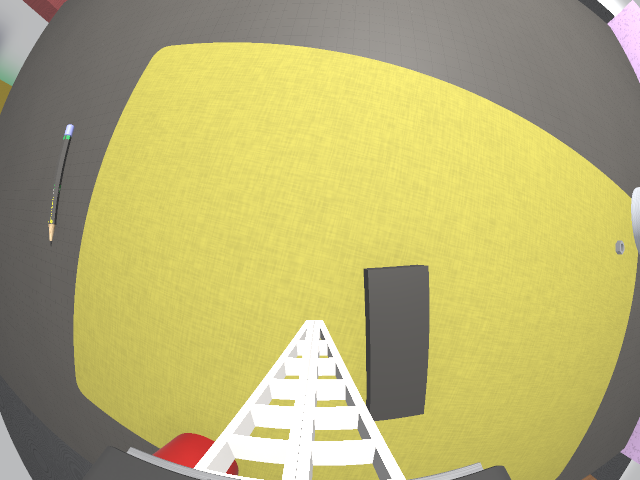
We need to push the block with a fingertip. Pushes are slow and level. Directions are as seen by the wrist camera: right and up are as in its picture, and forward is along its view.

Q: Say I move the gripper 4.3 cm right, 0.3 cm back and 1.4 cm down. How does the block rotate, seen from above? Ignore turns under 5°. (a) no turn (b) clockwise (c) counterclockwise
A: a

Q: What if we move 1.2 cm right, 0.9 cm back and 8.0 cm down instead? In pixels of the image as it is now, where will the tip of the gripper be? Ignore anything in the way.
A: (334, 437)

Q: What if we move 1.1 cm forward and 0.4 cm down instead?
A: (315, 325)

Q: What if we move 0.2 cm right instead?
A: (317, 324)

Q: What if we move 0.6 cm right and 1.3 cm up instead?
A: (324, 303)

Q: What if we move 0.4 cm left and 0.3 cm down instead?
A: (308, 329)
